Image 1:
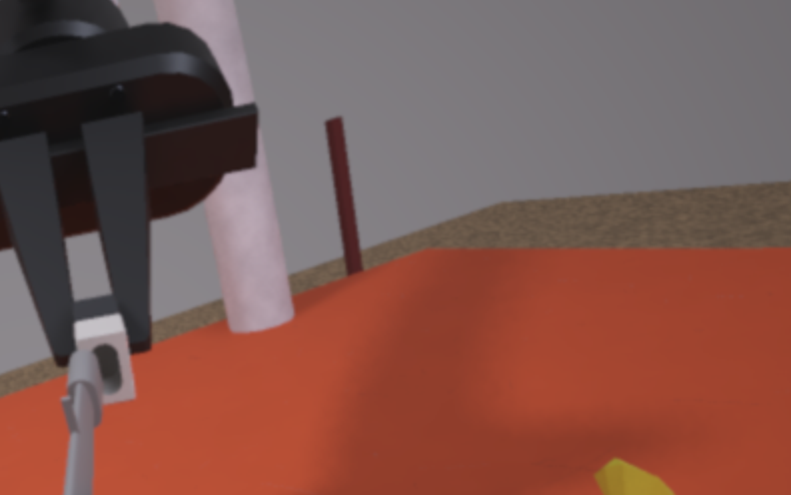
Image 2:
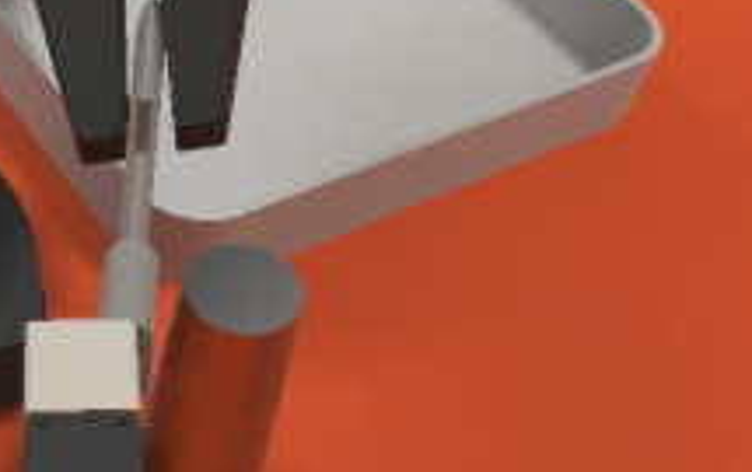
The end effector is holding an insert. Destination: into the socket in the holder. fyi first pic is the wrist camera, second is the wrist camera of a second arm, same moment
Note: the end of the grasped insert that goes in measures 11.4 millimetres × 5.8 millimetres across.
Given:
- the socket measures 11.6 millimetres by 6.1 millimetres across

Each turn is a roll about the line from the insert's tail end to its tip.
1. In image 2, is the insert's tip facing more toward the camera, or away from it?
Toward
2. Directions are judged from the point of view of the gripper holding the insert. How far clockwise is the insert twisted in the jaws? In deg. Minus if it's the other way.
-11
